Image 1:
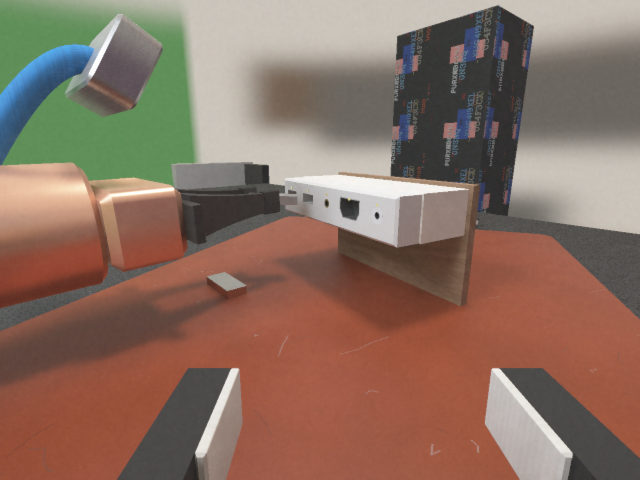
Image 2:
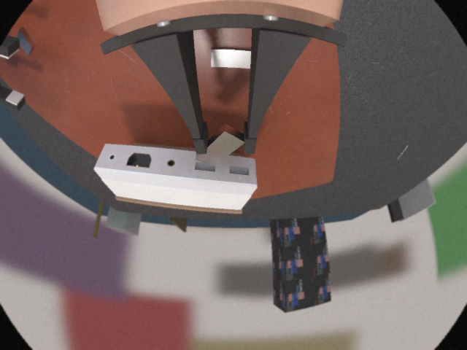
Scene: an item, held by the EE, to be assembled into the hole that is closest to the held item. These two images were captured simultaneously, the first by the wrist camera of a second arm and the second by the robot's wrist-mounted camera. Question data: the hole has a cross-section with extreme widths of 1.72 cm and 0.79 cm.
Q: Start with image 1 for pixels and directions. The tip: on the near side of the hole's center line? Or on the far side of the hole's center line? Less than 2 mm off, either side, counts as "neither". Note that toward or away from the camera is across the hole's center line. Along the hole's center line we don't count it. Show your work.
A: Image 1: tip at (297, 199), hole at (307, 198)
Image 2: tip at (204, 159), hole at (205, 166)
Let g be the gap along the axis, d the offset away from image 1's camera, and s the offset downward in image 1
s ≈ -0.2 mm
In image 1 it looks 8.8 mm out along the axis: 0.88 g + 0.48 d = 8.8
In image 2 it looks -1.1 mm across the axis (right is positive): 0.98 d - 0.17 s = -1.1
Solving: g = 10.6 mm, d = -1.2 mm
Final answer: neither
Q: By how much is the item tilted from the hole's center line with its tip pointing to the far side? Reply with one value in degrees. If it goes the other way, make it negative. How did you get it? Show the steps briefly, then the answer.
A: If it were straight, the item would be seen about 63° from end-on
It's seen about 88° from end-on
Its back end leans 88 - 63 = 25° to the far side, so its tip points to the near side
Final answer: -25
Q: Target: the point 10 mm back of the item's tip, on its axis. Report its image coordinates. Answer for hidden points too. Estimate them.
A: (284, 199)
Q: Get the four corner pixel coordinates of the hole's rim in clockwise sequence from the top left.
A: (302, 192), (313, 195), (313, 204), (303, 202)
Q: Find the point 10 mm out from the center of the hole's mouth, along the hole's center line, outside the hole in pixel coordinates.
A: (297, 199)
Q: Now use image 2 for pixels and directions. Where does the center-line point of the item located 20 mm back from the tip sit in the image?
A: (218, 147)
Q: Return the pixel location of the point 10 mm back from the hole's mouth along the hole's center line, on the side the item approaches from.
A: (206, 159)
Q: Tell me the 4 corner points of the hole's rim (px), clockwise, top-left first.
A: (195, 161), (215, 164), (215, 171), (194, 169)
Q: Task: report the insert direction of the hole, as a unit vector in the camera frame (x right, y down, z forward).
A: [-0.21, 0.49, 0.84]
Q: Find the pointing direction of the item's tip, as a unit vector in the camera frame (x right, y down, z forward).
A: [-0.61, 0.36, 0.71]
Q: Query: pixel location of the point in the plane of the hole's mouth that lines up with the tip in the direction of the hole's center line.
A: (203, 167)
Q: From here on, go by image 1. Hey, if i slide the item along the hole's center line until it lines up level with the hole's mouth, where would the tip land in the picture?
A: (308, 198)
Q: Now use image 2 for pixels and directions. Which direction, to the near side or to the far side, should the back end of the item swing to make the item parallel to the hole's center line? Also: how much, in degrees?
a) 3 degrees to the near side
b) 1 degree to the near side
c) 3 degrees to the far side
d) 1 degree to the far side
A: c
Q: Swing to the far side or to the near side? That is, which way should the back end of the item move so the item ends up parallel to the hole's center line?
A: far side
